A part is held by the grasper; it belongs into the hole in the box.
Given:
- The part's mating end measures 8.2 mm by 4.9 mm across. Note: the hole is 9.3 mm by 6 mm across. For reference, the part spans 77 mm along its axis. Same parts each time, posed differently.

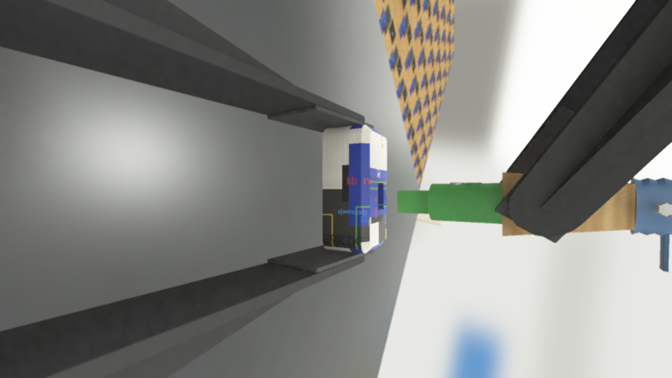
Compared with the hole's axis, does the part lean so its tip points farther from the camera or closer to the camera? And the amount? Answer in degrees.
5° farther
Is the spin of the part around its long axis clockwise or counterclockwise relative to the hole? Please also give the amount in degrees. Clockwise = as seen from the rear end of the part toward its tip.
4° counterclockwise
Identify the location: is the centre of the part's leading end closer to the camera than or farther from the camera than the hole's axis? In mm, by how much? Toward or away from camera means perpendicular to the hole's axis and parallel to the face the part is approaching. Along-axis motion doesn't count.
11.5 mm farther
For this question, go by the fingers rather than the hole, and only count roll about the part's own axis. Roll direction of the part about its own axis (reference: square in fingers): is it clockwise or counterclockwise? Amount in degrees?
18° clockwise
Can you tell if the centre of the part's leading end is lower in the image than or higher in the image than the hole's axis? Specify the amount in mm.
1.7 mm lower
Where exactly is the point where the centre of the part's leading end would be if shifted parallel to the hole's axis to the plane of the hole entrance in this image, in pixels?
(390, 201)
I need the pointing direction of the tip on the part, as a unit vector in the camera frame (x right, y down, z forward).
[-0.85, 0.00, 0.52]

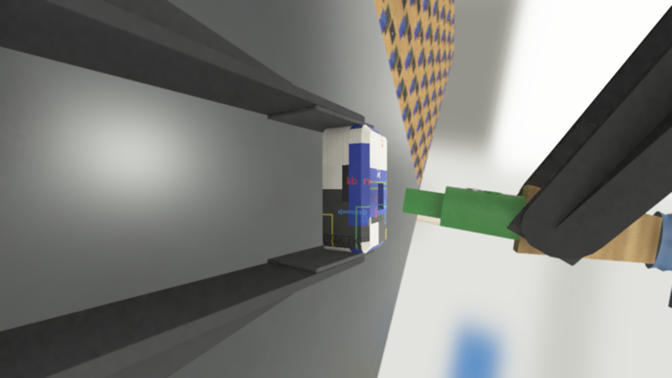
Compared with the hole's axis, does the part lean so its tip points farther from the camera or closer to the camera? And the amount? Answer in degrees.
5° closer
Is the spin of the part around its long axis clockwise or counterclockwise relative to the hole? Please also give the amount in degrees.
2° clockwise
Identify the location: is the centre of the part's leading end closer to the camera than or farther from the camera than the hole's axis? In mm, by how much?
1.0 mm farther
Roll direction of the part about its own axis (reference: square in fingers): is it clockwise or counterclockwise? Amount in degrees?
23° clockwise
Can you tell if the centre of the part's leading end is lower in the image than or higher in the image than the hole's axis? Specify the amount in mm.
1.1 mm lower
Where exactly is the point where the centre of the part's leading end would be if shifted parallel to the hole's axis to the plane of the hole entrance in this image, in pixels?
(381, 199)
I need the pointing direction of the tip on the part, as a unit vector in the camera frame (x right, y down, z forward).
[-0.92, -0.15, 0.37]

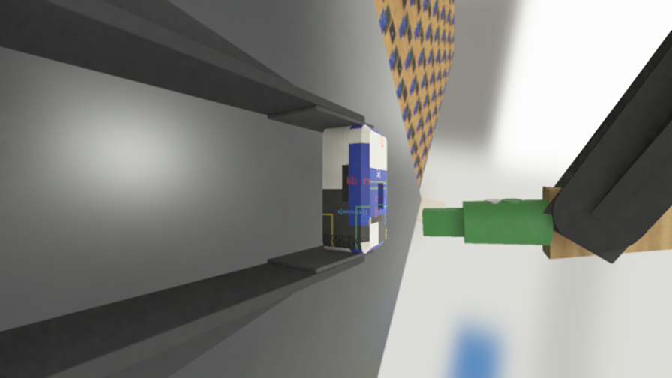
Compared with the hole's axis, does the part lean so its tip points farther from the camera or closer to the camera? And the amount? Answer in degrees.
5° closer
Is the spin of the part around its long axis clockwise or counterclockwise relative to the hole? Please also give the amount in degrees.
9° counterclockwise
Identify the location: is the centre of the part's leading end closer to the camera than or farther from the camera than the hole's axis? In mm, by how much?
1.0 mm farther
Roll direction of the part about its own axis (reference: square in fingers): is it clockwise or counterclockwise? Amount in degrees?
9° counterclockwise
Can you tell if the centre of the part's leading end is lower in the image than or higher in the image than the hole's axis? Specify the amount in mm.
8.3 mm lower
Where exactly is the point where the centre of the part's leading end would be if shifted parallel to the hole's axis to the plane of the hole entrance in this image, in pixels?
(381, 220)
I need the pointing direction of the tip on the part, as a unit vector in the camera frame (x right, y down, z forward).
[-0.93, 0.04, 0.36]

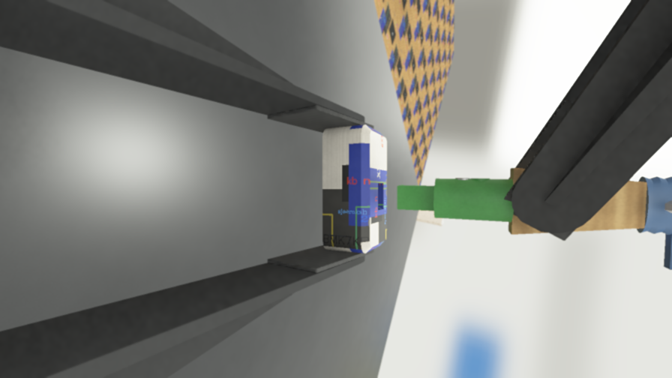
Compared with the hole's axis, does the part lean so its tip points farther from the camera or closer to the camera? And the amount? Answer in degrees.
4° closer
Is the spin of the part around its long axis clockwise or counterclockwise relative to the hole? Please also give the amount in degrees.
3° counterclockwise
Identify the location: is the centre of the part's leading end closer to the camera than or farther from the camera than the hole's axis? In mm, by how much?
2.7 mm farther
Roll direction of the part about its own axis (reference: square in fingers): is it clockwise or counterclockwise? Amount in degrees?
15° clockwise
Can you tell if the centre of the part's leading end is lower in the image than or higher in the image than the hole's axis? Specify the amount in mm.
0.1 mm lower
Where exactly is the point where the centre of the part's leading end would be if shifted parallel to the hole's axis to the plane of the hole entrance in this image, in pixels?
(383, 196)
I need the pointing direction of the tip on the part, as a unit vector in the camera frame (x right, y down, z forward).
[-0.92, -0.02, 0.39]

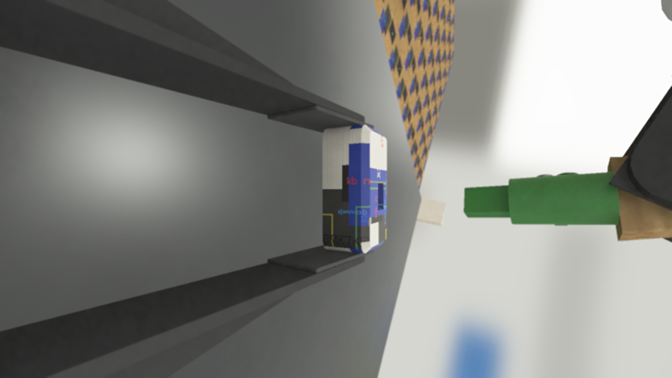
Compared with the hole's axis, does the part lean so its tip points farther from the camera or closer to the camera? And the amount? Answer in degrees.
9° farther
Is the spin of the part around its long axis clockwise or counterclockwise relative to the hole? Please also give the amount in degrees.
24° clockwise
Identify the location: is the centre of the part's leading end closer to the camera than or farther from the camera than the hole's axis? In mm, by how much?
1.0 mm farther
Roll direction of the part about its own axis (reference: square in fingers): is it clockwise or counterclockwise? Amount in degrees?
0°
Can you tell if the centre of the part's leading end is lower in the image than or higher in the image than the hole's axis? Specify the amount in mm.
1.7 mm lower
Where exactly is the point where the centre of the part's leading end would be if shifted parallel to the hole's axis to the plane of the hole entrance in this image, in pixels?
(381, 201)
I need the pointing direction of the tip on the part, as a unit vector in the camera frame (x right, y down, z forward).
[-0.81, 0.06, 0.58]

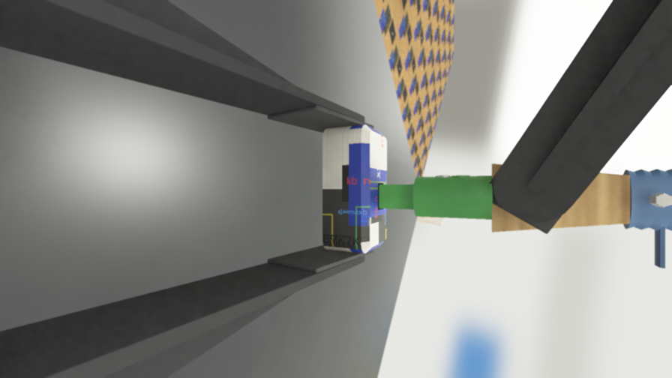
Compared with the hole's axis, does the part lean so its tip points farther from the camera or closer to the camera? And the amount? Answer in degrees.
0°
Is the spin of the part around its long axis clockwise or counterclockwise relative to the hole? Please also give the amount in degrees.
0°
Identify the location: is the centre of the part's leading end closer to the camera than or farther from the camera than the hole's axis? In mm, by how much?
0.0 mm
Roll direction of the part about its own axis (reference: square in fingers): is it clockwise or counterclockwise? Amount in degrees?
0°
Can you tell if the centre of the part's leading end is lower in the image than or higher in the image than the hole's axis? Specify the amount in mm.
0.0 mm
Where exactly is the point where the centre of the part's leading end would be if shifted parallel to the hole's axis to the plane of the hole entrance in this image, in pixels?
(380, 196)
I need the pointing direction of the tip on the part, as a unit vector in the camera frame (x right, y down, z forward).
[-0.90, 0.00, 0.45]

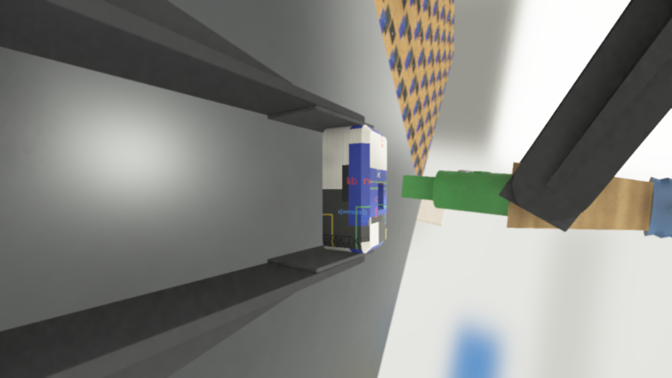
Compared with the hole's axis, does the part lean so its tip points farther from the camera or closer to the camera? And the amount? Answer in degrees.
7° farther
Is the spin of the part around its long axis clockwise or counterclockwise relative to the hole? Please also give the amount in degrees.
2° clockwise
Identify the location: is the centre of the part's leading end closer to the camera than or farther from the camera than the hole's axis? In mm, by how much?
10.2 mm farther
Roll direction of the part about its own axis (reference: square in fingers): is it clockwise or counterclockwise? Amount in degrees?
2° clockwise
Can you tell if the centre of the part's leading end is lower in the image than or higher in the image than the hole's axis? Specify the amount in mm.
3.6 mm higher
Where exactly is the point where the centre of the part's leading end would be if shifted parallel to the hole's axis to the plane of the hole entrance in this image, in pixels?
(389, 186)
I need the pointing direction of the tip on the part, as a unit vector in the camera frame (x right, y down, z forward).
[-0.83, -0.08, 0.55]

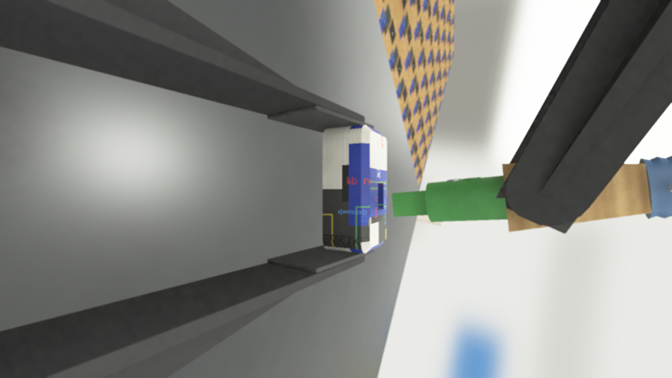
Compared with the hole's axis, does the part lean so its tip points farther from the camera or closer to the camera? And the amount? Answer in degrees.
4° farther
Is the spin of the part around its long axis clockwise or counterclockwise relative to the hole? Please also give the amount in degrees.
0°
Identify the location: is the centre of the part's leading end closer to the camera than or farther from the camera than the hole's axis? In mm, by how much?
3.8 mm farther
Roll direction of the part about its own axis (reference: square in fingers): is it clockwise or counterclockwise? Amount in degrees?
14° clockwise
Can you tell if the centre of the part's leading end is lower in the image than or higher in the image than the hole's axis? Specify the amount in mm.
2.9 mm lower
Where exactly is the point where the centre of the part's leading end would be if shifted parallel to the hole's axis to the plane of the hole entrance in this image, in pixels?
(384, 204)
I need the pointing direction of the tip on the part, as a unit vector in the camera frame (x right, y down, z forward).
[-0.86, 0.09, 0.50]
